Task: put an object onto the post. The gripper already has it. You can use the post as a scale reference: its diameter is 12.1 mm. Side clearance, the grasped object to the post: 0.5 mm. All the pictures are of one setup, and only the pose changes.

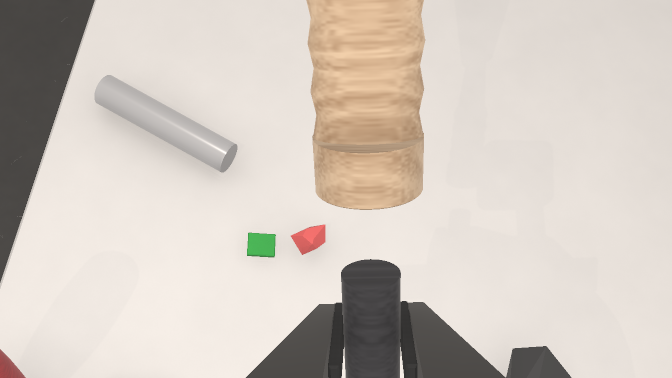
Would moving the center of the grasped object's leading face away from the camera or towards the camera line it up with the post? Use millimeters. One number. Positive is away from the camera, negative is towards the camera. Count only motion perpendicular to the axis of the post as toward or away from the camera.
0.0

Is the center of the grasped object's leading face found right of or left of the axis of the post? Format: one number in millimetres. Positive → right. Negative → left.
0.0

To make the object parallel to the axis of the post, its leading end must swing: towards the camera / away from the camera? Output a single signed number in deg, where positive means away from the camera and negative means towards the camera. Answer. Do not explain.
0

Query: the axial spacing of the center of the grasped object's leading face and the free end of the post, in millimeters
17.9 mm

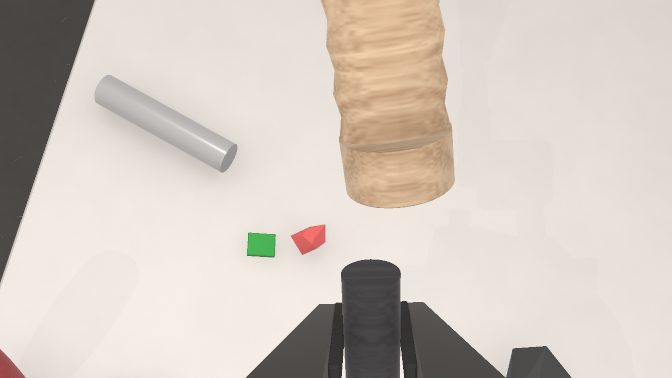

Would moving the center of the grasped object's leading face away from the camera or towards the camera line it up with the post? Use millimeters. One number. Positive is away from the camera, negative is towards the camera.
0.5

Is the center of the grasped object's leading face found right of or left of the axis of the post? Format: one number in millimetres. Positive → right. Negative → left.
5.8

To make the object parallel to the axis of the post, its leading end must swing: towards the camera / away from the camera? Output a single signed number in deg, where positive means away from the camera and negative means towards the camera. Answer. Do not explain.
-2

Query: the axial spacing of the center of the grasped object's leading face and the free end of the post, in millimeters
18.9 mm

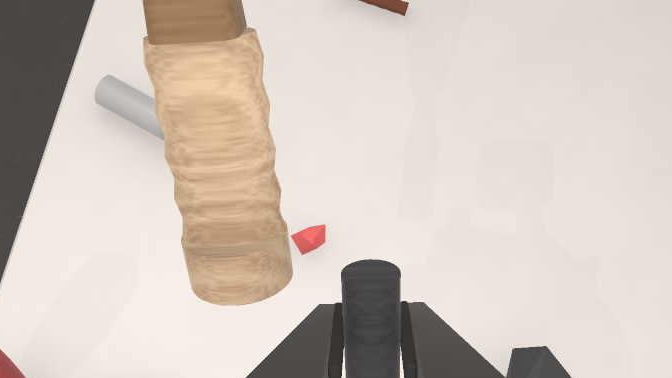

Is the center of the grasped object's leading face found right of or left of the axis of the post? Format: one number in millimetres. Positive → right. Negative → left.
-25.6

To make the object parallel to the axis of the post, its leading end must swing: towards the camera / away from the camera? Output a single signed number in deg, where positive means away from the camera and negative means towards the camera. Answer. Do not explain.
-2

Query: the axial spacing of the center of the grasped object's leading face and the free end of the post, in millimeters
0.6 mm
